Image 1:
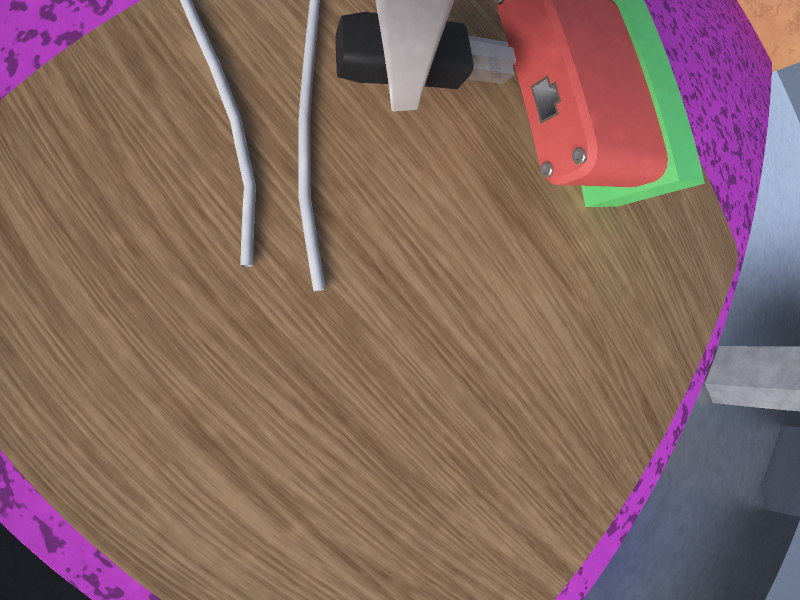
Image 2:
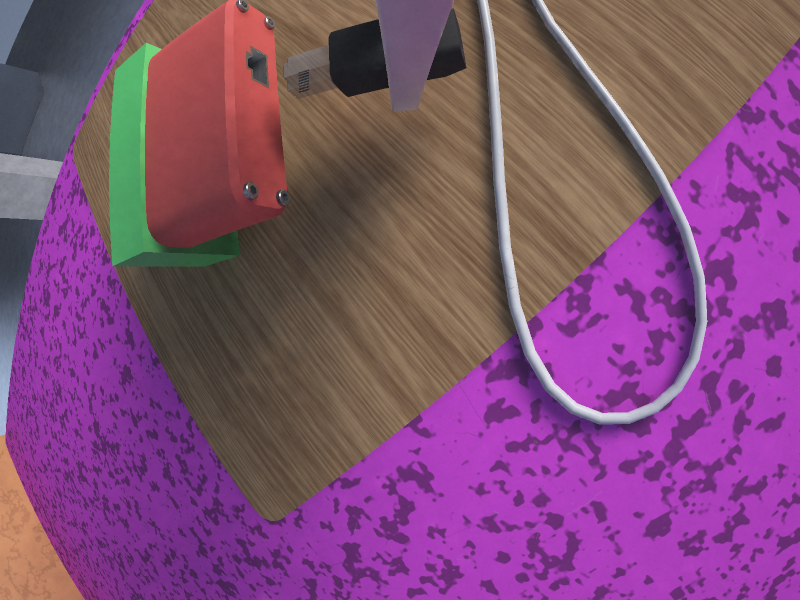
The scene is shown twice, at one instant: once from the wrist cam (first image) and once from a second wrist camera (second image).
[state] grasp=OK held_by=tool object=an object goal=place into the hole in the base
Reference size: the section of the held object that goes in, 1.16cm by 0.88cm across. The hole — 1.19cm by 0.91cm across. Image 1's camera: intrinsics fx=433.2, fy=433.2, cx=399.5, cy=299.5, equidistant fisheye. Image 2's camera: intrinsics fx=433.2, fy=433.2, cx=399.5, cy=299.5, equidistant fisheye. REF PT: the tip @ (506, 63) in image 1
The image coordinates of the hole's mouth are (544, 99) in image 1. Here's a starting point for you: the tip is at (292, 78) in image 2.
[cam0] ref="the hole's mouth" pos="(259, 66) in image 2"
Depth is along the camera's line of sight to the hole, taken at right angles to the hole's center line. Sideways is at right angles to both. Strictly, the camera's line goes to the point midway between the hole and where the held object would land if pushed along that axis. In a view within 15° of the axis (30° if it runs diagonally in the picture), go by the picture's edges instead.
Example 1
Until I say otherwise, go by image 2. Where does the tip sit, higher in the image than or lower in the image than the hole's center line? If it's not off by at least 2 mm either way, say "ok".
lower
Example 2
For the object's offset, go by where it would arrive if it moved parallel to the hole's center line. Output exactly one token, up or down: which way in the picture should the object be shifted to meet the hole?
up
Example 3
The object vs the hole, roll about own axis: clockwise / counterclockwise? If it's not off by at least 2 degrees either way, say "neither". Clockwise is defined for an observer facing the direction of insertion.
neither
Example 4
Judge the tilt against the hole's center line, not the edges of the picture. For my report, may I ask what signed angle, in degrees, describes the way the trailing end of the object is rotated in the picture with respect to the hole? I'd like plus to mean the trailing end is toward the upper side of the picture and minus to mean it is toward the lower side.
-8°
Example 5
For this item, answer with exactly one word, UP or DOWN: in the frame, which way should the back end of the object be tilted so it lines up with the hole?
UP
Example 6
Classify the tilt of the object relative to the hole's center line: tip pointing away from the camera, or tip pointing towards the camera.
towards
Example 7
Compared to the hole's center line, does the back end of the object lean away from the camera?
yes
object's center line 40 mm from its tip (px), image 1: (376, 48)
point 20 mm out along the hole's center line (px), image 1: (493, 91)
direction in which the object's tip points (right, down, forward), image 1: [0.96, -0.08, 0.28]
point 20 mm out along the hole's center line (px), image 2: (310, 40)
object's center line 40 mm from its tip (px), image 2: (423, 44)
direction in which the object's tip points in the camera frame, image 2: [-0.96, 0.08, 0.28]
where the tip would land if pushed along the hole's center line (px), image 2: (260, 94)
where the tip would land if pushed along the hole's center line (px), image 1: (536, 69)
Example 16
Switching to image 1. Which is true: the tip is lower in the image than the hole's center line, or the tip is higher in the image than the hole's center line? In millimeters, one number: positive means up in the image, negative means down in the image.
9.2
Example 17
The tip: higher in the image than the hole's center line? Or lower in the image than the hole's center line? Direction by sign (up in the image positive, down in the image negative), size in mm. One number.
9.2
